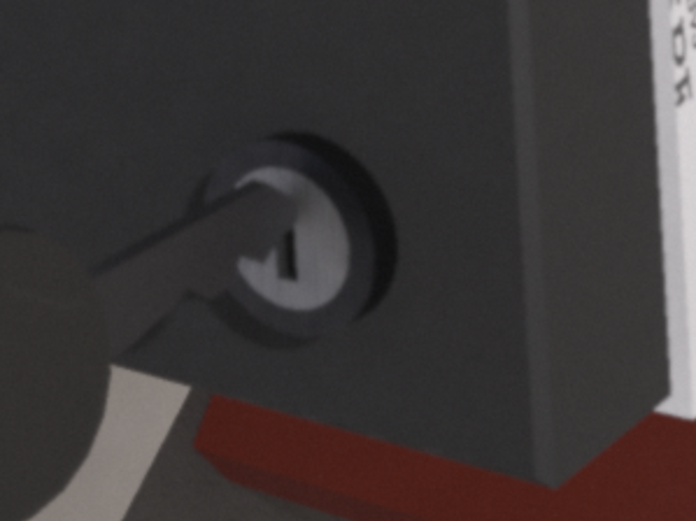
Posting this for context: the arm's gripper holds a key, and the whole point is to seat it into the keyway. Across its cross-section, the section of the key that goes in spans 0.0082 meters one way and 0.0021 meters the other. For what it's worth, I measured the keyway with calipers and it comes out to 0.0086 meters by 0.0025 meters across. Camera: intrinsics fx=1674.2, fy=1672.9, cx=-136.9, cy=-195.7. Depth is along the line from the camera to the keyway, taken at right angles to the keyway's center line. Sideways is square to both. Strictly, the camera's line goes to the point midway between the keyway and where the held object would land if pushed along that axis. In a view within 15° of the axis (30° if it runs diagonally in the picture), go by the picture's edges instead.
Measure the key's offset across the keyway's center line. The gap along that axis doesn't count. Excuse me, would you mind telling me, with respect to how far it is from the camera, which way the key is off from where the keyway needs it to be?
Too near the camera
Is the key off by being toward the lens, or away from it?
Toward the lens, 2.4 mm.
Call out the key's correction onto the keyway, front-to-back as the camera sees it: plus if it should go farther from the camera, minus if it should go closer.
+2.4 mm
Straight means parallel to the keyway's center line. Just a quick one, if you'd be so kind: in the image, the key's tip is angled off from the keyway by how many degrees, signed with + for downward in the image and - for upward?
-4°
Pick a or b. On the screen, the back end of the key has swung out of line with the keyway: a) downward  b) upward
a
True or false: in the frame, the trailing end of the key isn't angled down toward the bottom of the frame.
False
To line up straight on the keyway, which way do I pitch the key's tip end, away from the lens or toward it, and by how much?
Away from the lens, 14°
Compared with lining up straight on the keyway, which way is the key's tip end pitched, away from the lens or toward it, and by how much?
Toward the lens, 14°
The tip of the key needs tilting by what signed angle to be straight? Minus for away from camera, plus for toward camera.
-14°
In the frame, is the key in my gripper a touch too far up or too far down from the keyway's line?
up
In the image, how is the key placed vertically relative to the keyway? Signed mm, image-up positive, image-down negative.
+2.5 mm
